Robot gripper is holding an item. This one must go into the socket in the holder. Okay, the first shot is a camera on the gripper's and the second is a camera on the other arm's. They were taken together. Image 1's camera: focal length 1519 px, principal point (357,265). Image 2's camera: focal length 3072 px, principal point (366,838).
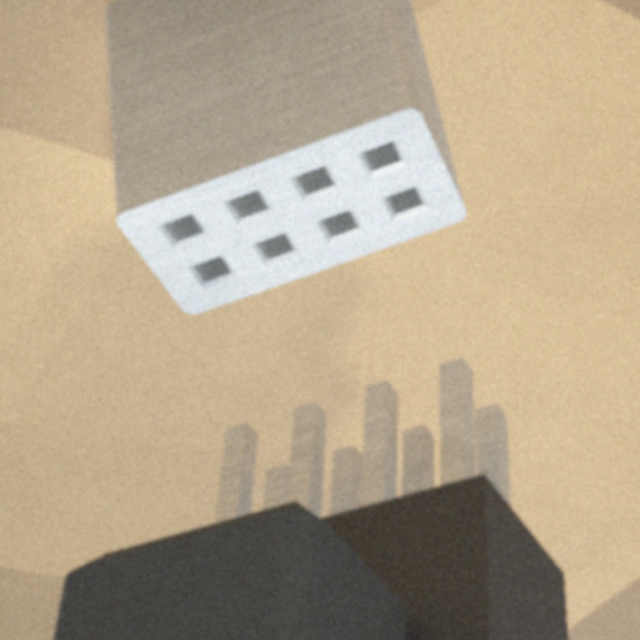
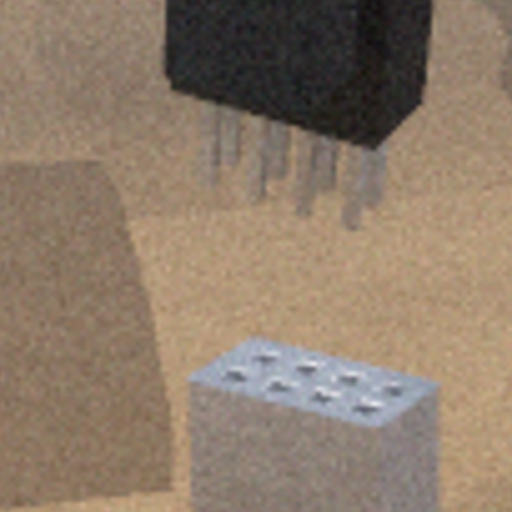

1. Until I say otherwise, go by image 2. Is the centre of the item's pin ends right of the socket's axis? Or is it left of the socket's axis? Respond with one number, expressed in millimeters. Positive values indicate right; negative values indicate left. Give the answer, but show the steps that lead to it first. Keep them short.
Tip at (290,194), socket at (313,381)
Gap along the axis ≈ 19.0 mm
Pushed straight in, it lands at (293,376)
Its miss has a component of 20.0 px left
Scale that way ≈ 9.98 px/mm
Offset = 20.0 / 9.98 = 2.0 mm
So: -2.0
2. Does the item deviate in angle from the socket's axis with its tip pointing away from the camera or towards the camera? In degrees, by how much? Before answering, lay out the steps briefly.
Tip at (290,194)
10 mm back along its center line: (297,101)
If it were straight, that would be at (288,94)
The difference has a component of 5.5 px towards the camera
At about 3.47 px/mm, that's 5.5 / 3.47 = 1.6 mm
Its tail end leans asin(1.6 / 10) = 9° that way, so its tip points away from the camera
So: away, 9°
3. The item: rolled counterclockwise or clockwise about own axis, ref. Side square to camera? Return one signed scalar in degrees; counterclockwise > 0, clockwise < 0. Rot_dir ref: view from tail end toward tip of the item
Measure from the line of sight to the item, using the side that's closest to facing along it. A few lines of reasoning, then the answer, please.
Across its tip, its midline runs from (212,171) to (368,218)
Square to the camera, that would run from (203,187) to (376,201)
So it's rolled about 23° clockwise
So: -23
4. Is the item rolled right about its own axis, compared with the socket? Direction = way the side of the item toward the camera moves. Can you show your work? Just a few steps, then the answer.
Across its tip, its midline runs from (212,171) to (368,218)
Matched to the socket, that would run from (218,166) to (363,223)
So it's rolled about 8° right
So: yes
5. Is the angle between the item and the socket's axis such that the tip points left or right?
left
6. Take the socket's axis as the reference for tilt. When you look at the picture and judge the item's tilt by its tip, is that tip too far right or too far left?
The tip is too far left.
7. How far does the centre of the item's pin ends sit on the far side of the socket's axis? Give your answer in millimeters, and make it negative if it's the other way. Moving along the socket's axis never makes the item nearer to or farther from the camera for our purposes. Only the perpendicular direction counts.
1.3
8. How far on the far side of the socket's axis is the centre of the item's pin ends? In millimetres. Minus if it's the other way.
1.3
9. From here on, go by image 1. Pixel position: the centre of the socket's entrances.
(295,217)
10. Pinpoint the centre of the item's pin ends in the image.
(365,422)
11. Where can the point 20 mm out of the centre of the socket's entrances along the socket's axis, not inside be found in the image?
(332,446)
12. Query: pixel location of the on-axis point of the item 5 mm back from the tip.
(362,488)
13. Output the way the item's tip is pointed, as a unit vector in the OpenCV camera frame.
[0.03, -0.74, 0.68]
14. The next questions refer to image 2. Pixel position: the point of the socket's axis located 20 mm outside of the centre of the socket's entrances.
(310,189)
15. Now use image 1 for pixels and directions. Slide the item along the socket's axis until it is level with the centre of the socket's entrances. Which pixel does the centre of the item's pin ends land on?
(326,206)
